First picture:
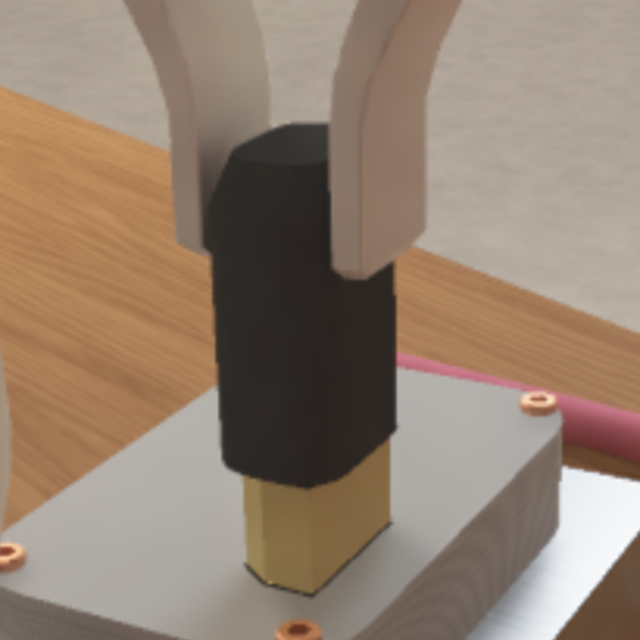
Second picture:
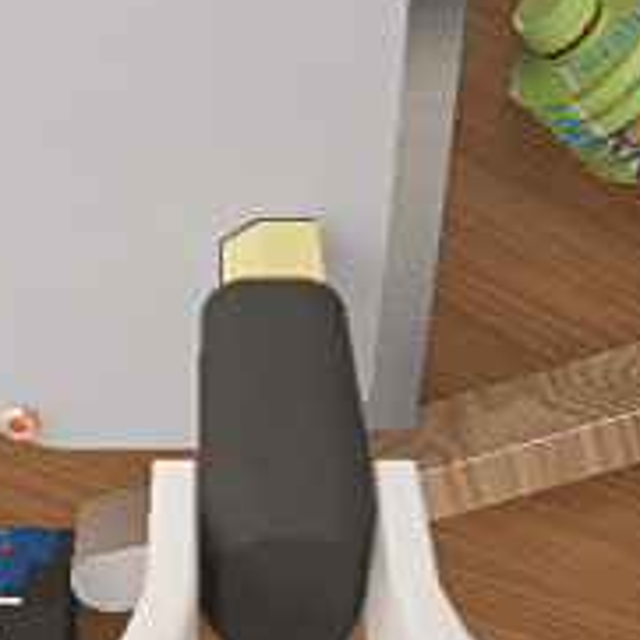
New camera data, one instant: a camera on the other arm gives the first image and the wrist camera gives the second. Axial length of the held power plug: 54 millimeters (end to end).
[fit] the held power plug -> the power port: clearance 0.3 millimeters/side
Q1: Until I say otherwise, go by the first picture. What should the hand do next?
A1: It's lined up and straight, so slide it straight in.
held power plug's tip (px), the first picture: (314, 547)
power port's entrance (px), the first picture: (313, 548)
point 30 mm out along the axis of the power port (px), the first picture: (306, 331)
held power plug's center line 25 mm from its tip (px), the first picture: (308, 368)
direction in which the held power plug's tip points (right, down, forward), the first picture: [0.04, 0.92, 0.39]
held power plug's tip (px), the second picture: (267, 293)
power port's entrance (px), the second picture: (266, 292)
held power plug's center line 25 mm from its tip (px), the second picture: (275, 413)
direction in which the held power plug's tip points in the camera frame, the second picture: [0.00, -0.68, 0.73]
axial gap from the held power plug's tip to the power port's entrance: 0.2 mm
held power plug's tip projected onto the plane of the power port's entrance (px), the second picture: (267, 292)
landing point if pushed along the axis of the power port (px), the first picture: (314, 549)
